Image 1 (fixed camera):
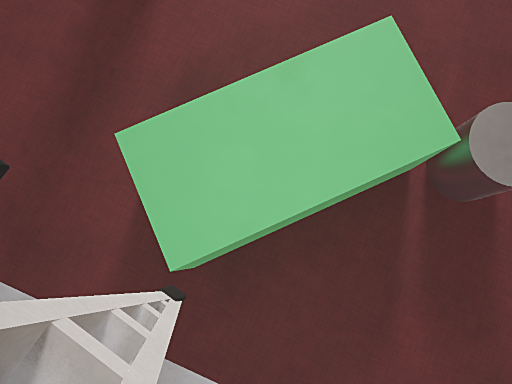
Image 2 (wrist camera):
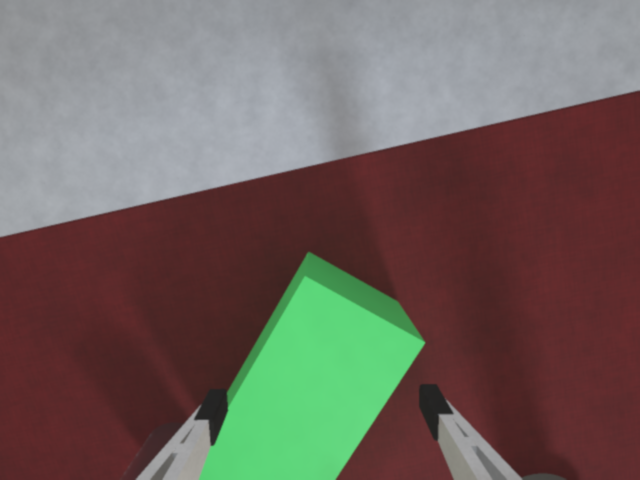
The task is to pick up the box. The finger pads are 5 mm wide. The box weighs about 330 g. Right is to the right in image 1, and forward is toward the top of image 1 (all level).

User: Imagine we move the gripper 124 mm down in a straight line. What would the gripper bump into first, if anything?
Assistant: Nothing
